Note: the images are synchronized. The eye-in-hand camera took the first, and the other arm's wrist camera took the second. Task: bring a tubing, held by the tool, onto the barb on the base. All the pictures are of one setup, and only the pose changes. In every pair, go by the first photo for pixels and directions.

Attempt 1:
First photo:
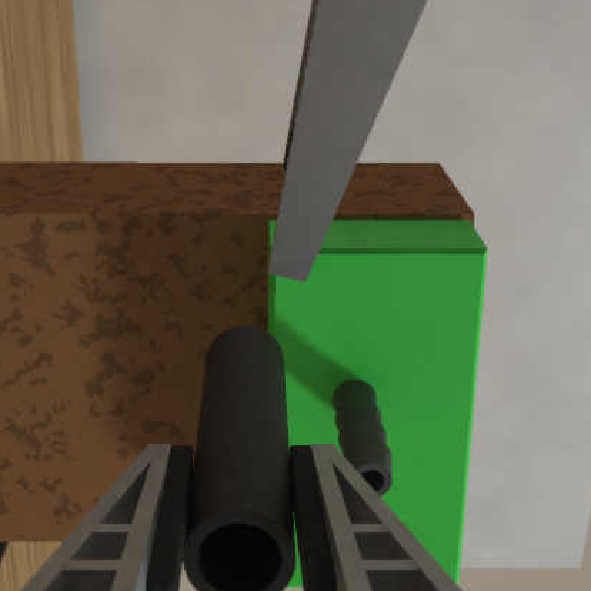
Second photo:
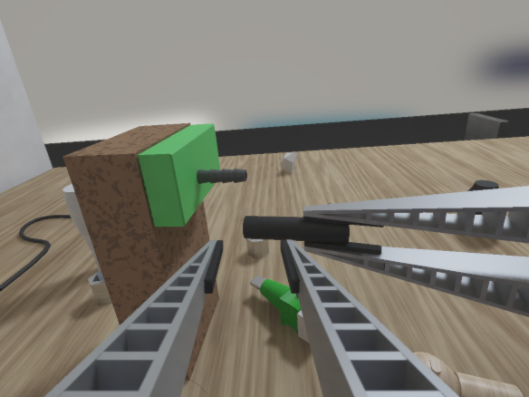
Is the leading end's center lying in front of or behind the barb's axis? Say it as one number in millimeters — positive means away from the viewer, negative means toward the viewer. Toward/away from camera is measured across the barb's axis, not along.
-23.0

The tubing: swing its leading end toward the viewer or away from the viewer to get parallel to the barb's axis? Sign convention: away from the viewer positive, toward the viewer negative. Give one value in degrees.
-1.9

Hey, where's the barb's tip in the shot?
[371, 481]

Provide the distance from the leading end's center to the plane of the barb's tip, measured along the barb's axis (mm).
1.5

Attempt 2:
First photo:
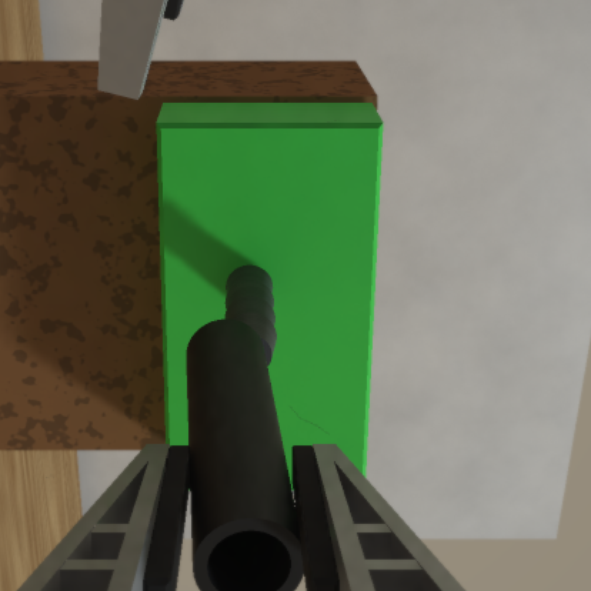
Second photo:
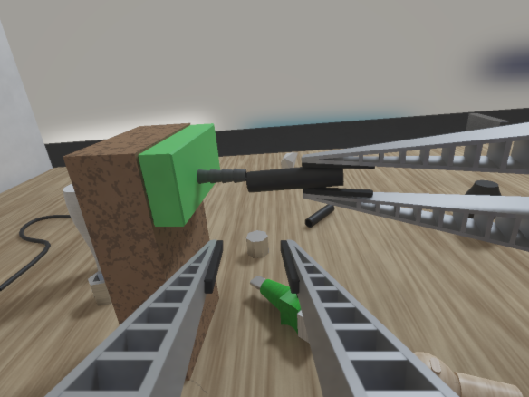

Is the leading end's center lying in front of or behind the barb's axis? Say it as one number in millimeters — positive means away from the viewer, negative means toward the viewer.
-0.7

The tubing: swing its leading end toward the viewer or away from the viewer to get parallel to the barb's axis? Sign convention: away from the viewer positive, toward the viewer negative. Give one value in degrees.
-0.1

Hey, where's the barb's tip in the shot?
[250, 355]

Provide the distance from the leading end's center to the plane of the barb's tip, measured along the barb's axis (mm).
1.1

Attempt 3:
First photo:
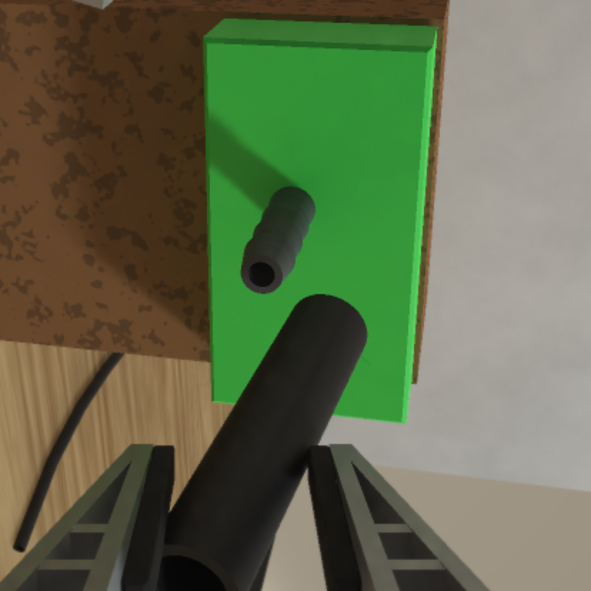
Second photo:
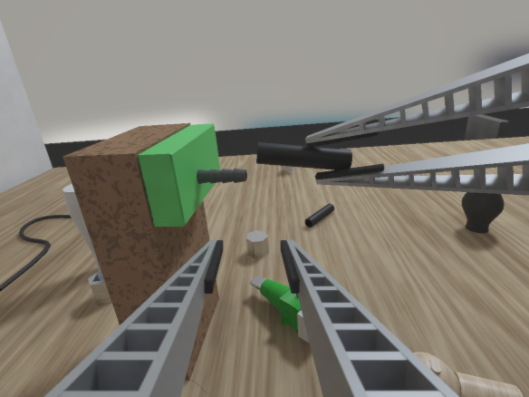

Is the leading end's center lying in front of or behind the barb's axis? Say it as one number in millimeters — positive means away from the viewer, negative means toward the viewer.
0.8

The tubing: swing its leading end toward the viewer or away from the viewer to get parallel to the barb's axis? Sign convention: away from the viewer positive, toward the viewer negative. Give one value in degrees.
9.1

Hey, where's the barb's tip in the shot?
[261, 274]

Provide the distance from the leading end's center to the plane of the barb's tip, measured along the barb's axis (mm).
6.2
